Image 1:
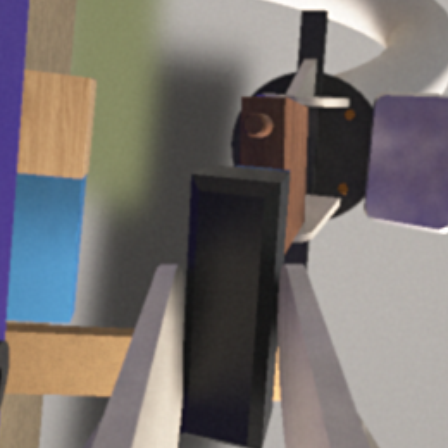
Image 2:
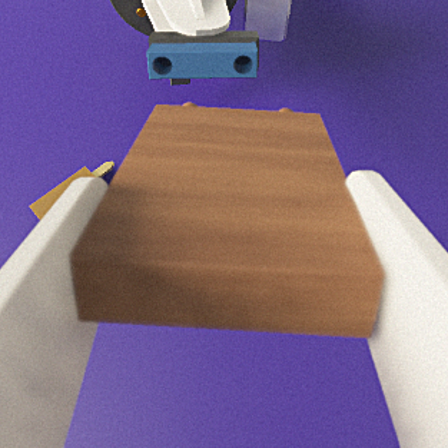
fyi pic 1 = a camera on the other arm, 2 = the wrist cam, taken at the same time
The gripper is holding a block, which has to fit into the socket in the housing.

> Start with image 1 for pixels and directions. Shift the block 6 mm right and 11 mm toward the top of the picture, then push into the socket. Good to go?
Not yet. That move goes the wrong way. Tilt the block's back end 3° toward the top of the picture, pivoting on its tip. Twist it 3° counterclockwise, as seen from its back end. Shift the block 6 mm right and 11 mm toward the bottom of the picture. Then slide it straight in.
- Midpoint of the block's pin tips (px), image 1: (252, 181)
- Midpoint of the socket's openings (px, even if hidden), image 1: (257, 263)
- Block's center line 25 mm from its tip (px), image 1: (271, 172)
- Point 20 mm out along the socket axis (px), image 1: (274, 234)
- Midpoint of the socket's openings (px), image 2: (202, 65)
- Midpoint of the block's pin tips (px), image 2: (237, 113)
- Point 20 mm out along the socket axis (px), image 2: (199, 87)
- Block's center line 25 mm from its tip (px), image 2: (234, 159)
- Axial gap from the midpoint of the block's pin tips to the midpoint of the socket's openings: 24 mm
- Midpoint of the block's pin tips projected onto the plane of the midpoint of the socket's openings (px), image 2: (235, 83)
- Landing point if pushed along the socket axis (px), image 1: (226, 202)
